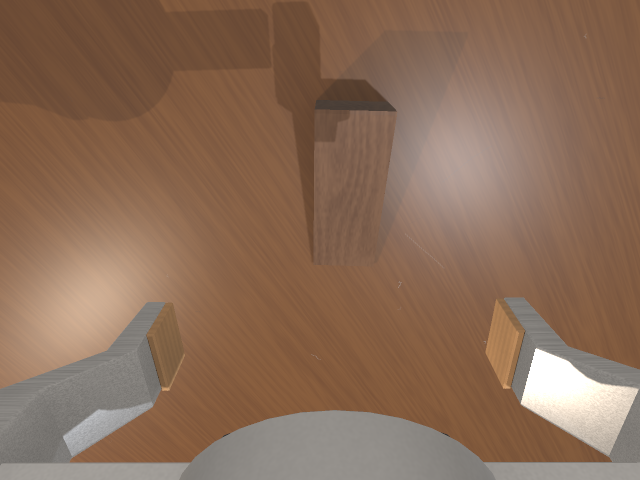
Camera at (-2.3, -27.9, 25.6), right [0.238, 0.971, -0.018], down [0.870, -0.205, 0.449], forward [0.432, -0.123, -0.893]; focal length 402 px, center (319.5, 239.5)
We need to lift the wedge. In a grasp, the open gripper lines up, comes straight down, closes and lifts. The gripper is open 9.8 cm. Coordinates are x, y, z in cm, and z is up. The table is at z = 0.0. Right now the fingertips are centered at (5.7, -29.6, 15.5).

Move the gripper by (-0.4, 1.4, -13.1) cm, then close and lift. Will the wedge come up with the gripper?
Yes
